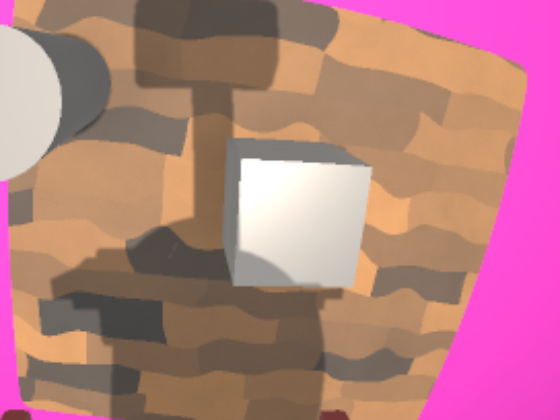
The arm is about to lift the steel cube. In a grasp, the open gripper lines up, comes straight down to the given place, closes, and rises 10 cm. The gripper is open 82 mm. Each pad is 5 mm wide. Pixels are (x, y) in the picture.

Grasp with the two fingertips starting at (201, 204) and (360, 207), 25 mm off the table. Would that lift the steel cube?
Yes
